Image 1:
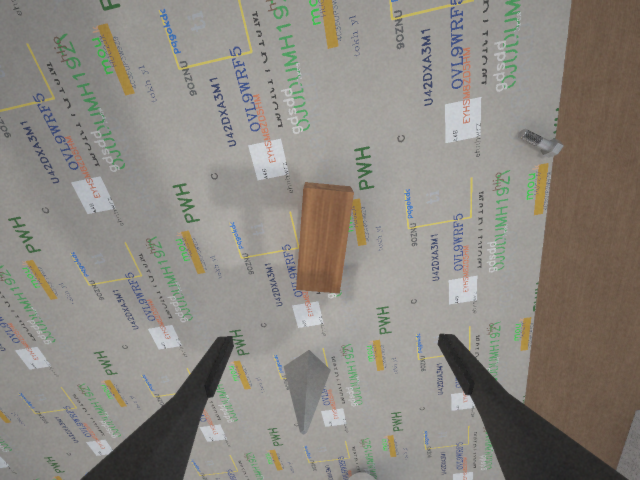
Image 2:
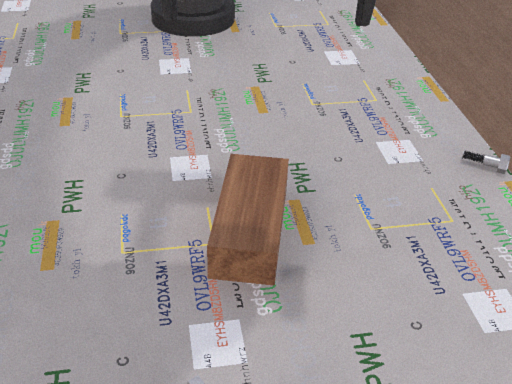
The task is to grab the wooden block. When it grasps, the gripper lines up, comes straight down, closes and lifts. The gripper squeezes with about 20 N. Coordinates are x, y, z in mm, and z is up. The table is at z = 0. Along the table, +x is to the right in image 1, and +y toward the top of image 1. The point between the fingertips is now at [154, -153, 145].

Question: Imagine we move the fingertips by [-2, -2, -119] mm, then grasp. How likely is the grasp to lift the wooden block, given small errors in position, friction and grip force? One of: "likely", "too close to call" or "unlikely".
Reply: too close to call

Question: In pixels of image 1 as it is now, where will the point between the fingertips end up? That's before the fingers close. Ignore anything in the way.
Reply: [325, 243]

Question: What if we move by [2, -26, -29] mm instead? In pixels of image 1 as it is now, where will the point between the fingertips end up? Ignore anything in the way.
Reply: [335, 339]

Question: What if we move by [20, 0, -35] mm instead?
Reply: [366, 296]

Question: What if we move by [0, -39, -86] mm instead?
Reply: [329, 302]

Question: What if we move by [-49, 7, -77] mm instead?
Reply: [261, 254]
